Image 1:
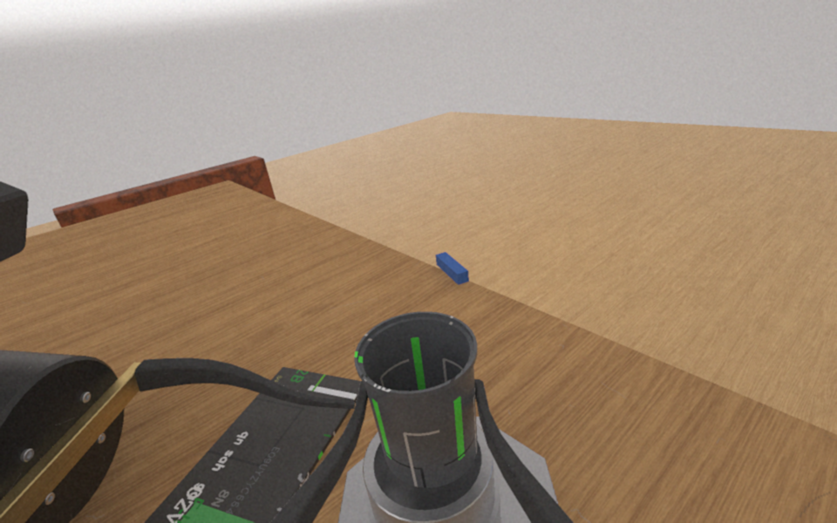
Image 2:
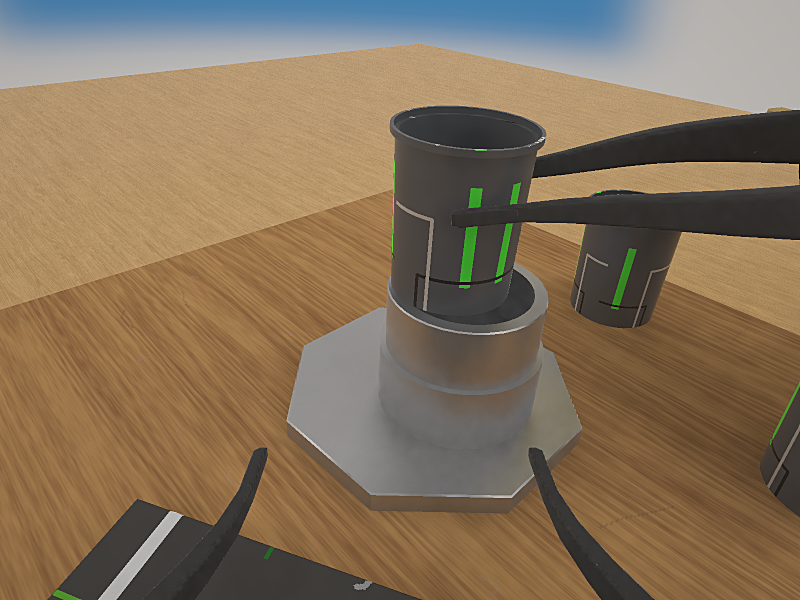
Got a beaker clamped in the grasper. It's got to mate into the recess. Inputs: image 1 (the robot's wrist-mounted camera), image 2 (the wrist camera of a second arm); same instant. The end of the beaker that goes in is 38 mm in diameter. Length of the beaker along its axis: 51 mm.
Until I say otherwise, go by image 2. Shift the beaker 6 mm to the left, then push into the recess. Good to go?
Not yet. That move goes the wrong way. Shift the beaker 6 mm to the right. Then guide it straight in.
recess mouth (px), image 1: [427, 457]
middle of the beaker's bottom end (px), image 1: [430, 443]
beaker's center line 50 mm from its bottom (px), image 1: [415, 349]
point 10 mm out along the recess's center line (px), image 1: [424, 439]
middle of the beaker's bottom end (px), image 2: [449, 282]
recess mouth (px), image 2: [467, 286]
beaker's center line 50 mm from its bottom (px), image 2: [467, 128]
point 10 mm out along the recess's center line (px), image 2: [470, 259]
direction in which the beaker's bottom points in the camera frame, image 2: [-0.05, 0.84, 0.53]
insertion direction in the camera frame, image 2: [-0.04, 0.85, 0.53]
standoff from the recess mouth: 0 mm
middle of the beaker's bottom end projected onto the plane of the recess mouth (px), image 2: [449, 283]
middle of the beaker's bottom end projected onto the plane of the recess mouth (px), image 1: [430, 444]
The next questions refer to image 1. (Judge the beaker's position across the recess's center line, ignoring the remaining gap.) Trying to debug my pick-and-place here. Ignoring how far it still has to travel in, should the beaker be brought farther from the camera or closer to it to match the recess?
Closer
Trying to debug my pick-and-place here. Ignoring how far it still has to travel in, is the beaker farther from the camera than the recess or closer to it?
Farther
